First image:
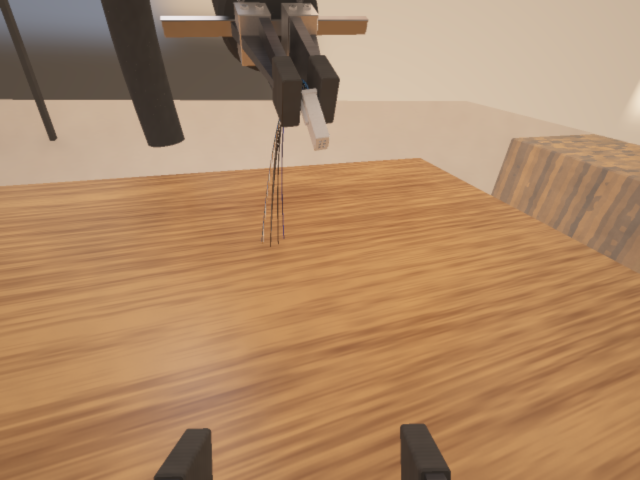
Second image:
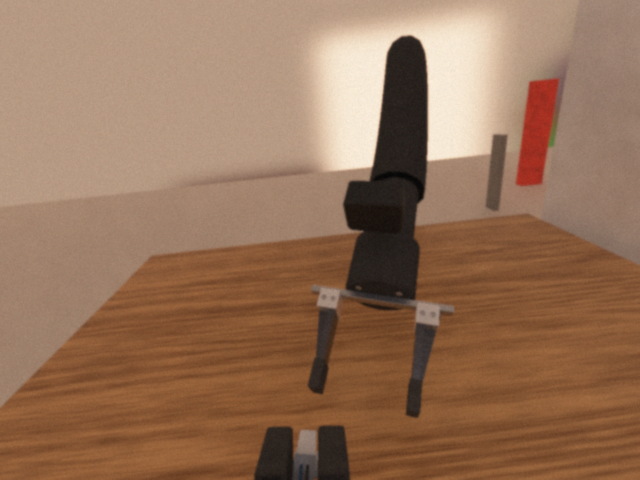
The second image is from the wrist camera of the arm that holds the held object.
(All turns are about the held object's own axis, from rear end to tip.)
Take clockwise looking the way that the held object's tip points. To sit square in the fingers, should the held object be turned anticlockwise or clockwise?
Anticlockwise
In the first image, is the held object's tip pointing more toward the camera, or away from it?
Toward
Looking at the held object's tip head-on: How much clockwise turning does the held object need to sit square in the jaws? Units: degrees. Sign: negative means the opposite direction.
5
